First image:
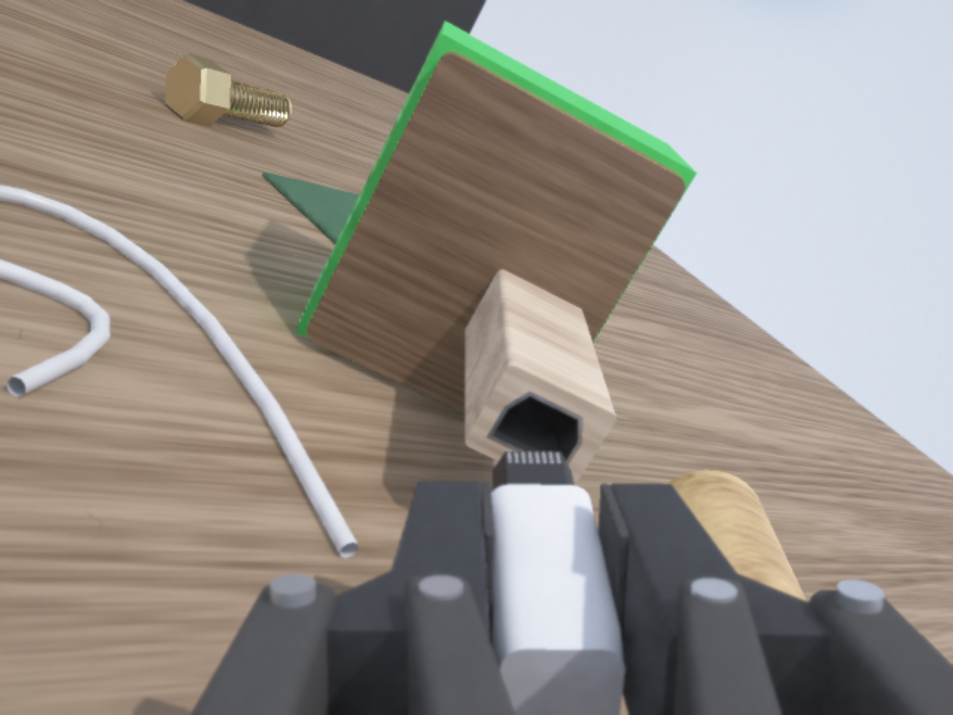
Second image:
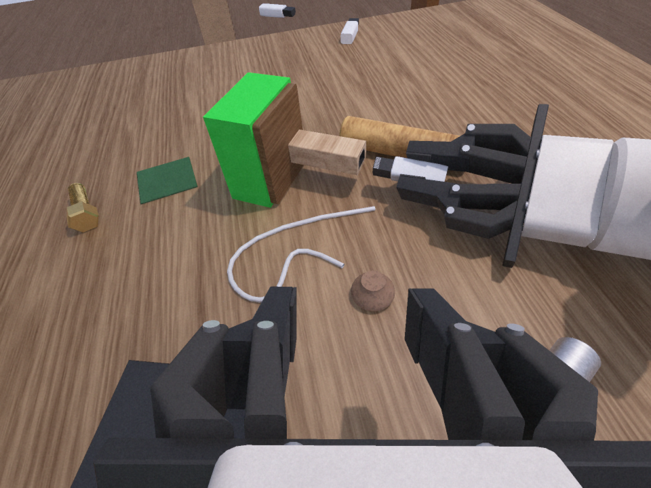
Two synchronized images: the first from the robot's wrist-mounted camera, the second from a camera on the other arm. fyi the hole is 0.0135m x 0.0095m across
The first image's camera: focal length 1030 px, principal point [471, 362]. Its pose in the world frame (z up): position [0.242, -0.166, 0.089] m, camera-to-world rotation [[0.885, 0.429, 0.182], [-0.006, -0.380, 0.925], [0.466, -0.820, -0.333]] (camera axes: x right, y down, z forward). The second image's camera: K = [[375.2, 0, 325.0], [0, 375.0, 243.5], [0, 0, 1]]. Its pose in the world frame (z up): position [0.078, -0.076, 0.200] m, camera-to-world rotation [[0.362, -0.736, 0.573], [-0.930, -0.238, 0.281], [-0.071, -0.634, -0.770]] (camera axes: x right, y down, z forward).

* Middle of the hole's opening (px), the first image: [540, 430]
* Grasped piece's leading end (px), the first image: [531, 474]
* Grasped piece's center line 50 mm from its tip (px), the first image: [560, 689]
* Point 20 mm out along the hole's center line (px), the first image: [549, 488]
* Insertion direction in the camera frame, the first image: [-0.01, -0.38, 0.93]
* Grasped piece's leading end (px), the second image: [374, 164]
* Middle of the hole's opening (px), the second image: [361, 158]
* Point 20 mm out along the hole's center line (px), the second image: [388, 163]
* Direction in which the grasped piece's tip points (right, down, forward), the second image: [-0.94, -0.24, 0.26]
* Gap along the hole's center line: 10 mm
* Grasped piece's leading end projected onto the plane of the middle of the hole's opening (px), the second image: [361, 162]
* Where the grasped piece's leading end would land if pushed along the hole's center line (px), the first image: [528, 446]
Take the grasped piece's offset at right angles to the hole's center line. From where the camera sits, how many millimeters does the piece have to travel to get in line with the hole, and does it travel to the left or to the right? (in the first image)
2 mm, to the right
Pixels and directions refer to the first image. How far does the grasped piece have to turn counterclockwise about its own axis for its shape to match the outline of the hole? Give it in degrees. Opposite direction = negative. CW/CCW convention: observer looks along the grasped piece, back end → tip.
-27
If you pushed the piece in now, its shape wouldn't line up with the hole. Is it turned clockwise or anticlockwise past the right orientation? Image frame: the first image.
It's turned anticlockwise past it.
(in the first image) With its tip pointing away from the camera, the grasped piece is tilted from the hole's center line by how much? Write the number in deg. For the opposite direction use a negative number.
-1
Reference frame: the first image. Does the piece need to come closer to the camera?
Yes.
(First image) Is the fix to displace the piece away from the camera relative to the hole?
No
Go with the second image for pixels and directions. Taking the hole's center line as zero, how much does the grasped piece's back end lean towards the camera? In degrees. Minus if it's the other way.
-1
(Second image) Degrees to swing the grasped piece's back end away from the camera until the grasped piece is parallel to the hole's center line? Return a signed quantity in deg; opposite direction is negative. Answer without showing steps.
-1
